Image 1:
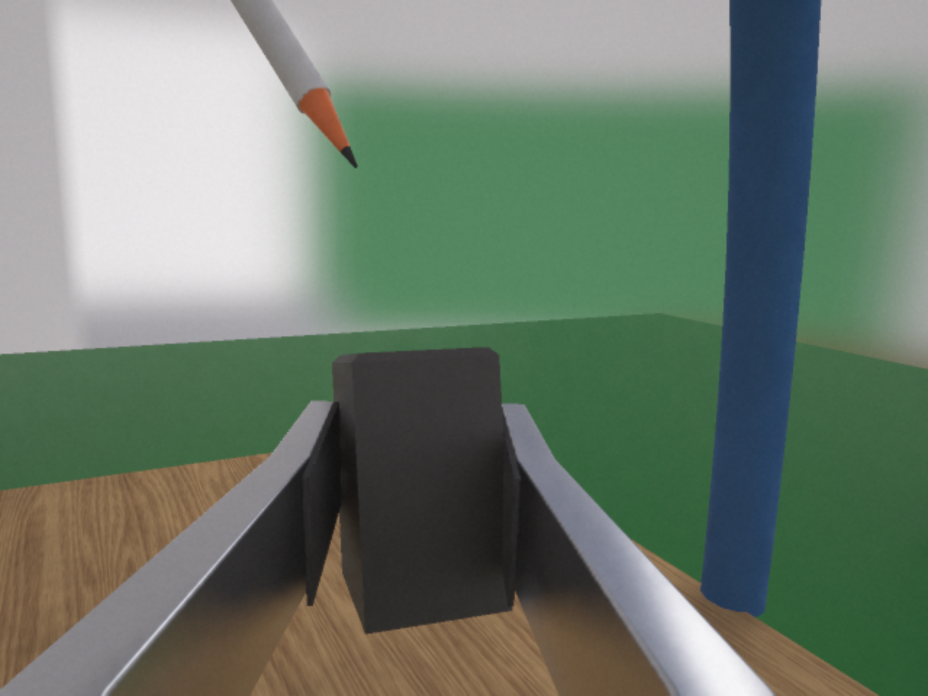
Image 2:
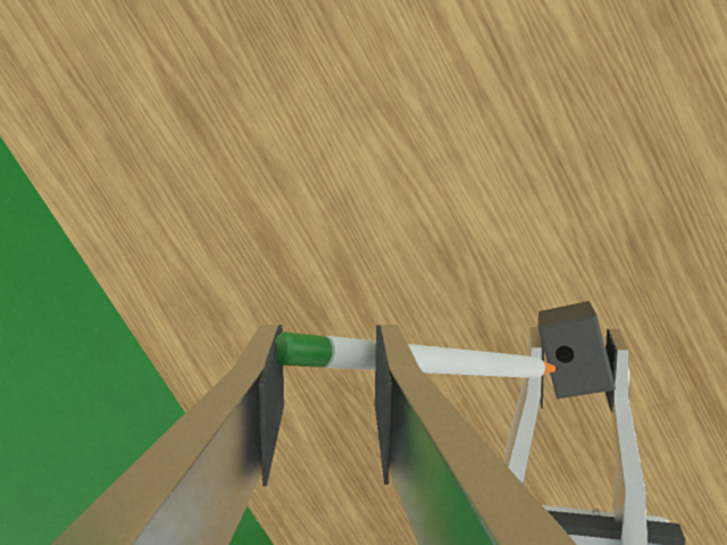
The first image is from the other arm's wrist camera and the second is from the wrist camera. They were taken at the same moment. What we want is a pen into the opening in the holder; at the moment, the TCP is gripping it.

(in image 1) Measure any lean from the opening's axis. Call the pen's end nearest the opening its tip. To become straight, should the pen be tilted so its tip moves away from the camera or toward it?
It should be tilted so its tip moves away from the camera.
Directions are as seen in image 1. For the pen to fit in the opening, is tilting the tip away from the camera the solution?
Yes
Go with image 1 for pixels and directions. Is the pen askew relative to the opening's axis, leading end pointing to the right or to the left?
right
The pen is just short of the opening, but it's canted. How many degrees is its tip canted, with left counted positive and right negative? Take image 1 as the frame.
-26.5°
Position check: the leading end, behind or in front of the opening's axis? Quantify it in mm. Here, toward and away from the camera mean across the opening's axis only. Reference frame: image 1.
3 mm behind
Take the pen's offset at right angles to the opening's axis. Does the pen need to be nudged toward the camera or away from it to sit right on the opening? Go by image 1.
Toward it
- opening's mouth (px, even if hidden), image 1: (382, 352)
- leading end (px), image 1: (356, 166)
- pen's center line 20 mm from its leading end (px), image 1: (310, 94)
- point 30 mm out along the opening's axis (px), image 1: (375, 205)
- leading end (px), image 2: (558, 369)
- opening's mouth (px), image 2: (564, 354)
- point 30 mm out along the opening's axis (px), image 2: (567, 370)
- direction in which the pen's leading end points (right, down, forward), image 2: [0.72, 0.16, 0.68]
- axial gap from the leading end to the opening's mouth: 39 mm
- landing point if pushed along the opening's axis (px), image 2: (556, 348)
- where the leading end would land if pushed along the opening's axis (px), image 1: (365, 353)
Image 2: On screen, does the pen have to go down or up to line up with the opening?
Down
